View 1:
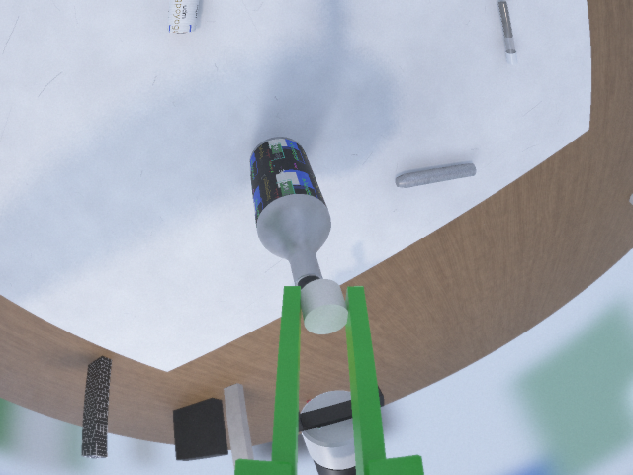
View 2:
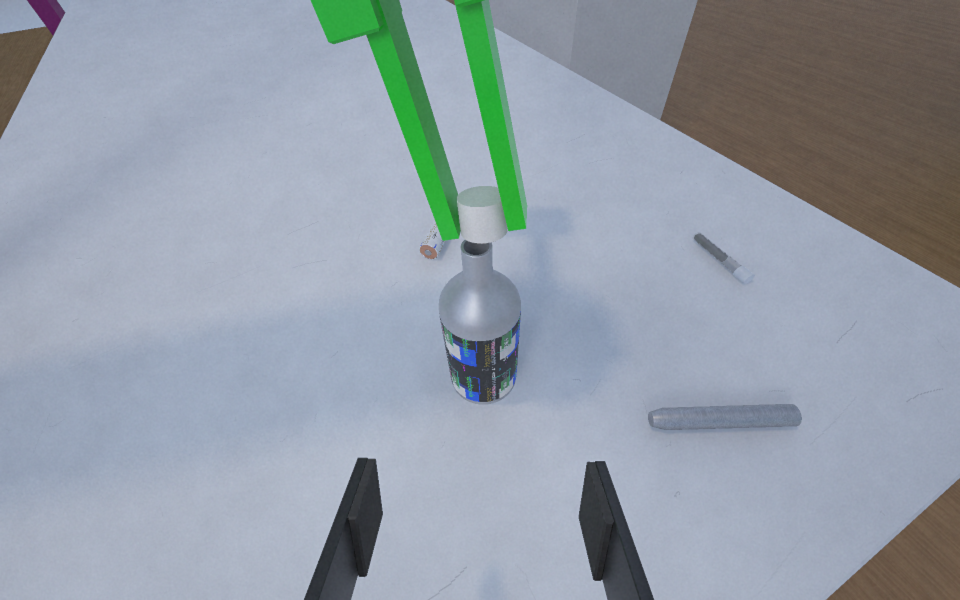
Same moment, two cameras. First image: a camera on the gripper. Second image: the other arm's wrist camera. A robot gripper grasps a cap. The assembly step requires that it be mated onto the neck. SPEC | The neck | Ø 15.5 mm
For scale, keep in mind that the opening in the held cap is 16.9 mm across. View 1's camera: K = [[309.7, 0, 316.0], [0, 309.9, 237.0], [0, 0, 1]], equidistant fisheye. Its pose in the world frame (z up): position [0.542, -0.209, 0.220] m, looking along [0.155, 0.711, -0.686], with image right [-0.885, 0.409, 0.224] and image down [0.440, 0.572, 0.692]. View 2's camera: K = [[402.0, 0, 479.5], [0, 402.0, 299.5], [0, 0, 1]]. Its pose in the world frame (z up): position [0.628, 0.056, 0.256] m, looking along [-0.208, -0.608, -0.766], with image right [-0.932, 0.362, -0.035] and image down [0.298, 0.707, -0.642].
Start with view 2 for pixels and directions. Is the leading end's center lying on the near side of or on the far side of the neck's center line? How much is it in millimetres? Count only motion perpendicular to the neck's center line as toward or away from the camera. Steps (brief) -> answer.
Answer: View 2: leading end at (484, 231), neck at (476, 245)
View 1: leading end at (320, 294), neck at (309, 283)
Let g be the gap along the axis, d the offset away from view 2's camera, and s the offset to the right in view 2
s ≈ 4.0 mm
In view 2 it looks 6.4 mm out along the axis: 0.74 g + 0.67 d - 0.01 s = 6.4
In view 1 it looks 7.1 mm out along the axis: 0.81 g - 0.58 d + 0.02 s = 7.1
Solving: g = 8.7 mm, d = 0.0 mm
Final answer: 0.0 mm
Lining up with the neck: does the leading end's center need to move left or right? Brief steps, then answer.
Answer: Leading end at (484, 231), neck at (476, 245)
Gap along the axis ≈ 8.6 mm
Pushed straight on, it lands at (484, 245)
Its miss has a component of 8.3 px right
Scale that way ≈ 2.07 px/mm
Offset = 8.3 / 2.07 = 4.0 mm
Final answer: left
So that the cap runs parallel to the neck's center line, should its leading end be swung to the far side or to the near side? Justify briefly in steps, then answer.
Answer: If it were straight, the cap would be seen about 50° from end-on
It's seen about 61° from end-on
Its tail end leans 61 - 50 = 11° to the far side, so its leading end points to the near side
Final answer: far side
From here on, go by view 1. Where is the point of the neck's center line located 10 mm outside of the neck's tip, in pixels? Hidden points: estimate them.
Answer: (313, 298)
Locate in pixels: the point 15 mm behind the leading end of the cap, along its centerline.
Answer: (325, 315)
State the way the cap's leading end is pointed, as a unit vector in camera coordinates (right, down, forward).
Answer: [-0.16, -0.55, 0.82]
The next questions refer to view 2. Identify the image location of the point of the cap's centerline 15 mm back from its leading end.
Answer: (481, 201)
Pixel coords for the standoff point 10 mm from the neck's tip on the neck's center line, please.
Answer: (475, 229)
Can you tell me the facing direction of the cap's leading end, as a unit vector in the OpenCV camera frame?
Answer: [0.08, 0.78, 0.63]
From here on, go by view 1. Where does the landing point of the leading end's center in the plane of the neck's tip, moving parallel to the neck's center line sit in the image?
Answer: (316, 281)
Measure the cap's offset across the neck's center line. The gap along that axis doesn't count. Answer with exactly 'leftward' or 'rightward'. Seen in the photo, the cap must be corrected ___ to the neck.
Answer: leftward
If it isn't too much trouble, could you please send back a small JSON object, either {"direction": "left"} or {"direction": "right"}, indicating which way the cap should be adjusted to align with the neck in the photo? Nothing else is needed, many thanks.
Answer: {"direction": "left"}
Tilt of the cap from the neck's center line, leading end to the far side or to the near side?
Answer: far side
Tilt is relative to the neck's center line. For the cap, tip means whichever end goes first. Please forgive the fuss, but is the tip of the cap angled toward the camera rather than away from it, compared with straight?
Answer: No
